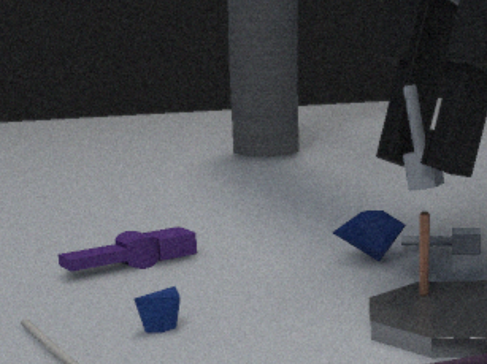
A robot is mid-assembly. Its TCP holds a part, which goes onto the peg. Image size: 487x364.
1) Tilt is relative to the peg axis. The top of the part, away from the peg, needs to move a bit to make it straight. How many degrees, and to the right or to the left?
9.9° to the right
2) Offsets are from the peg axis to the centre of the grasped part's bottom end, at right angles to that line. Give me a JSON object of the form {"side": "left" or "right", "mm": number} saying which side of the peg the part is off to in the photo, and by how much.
{"side": "right", "mm": 1.1}
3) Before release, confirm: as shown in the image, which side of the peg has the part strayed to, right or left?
Right
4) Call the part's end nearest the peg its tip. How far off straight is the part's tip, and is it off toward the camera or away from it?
6.0°, toward the camera
